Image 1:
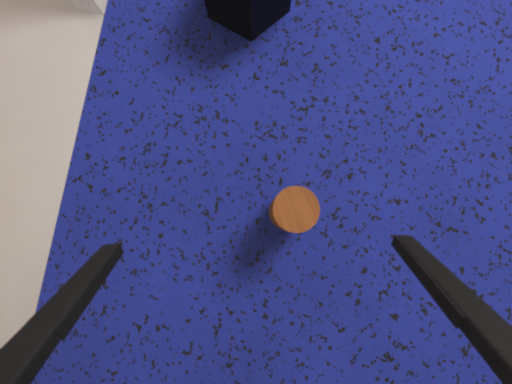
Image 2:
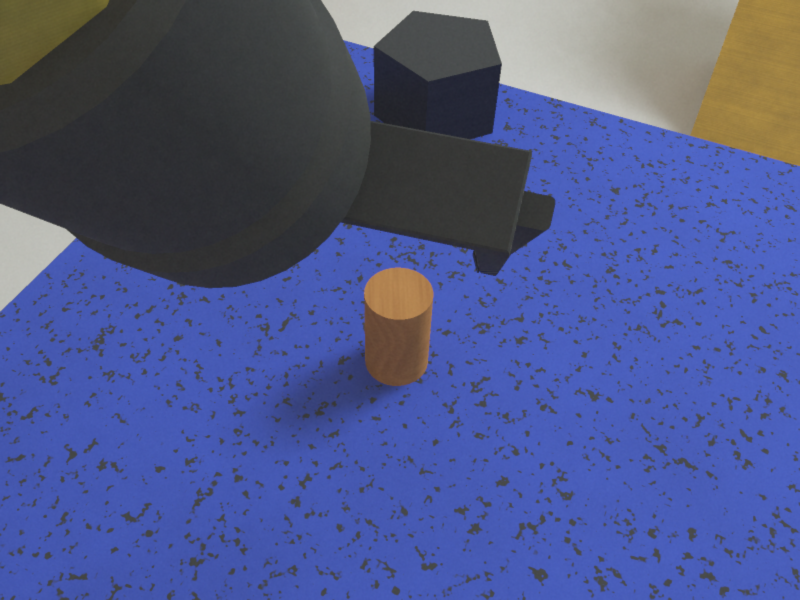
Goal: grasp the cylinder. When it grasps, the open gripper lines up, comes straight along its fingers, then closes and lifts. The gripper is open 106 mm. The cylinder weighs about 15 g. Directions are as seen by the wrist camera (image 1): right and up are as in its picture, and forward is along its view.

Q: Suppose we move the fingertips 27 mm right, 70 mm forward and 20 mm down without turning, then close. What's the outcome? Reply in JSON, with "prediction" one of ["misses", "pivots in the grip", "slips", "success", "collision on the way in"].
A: {"prediction": "misses"}
